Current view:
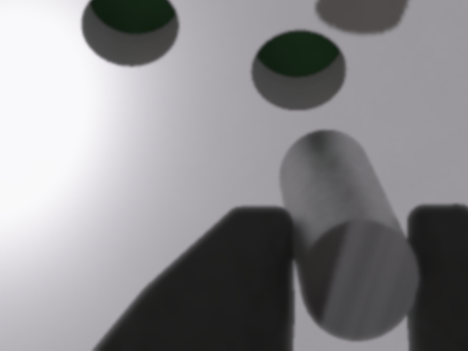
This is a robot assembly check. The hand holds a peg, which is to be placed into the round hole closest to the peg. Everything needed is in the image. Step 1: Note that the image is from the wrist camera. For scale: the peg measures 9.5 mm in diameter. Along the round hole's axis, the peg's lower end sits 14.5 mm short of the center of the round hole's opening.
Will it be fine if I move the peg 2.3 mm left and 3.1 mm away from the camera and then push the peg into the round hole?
No. That move goes the wrong way. Tilt the peg's tail end 4° left and 24° away from the camera, pivoting on its tip. Move the peg 2.3 mm left and 3.1 mm towards the camera. Then guide it straight in.

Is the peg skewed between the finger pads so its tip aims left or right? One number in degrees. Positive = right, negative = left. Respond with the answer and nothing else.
-6
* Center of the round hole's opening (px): (298, 70)
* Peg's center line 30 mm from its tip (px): (355, 268)
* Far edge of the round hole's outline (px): (300, 110)
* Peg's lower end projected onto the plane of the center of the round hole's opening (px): (320, 93)
